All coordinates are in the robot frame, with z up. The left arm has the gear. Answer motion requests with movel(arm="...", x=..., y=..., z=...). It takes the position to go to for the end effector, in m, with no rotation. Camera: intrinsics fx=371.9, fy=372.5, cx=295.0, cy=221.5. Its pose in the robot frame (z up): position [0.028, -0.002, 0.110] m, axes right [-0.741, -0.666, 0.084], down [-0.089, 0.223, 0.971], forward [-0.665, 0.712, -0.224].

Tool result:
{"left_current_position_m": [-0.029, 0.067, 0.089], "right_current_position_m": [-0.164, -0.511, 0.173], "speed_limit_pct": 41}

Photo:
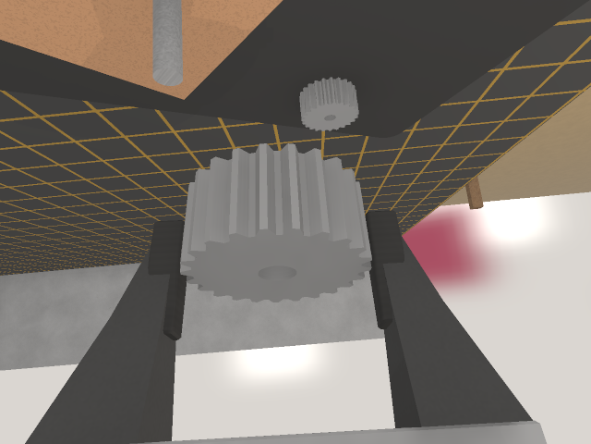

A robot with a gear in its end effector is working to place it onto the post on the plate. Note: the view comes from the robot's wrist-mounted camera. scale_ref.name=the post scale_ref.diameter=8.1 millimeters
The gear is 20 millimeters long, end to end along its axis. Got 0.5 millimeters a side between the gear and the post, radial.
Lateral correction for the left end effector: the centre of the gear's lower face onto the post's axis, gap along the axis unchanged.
movel(arm="left", x=-0.009, y=0.086, z=0.089)
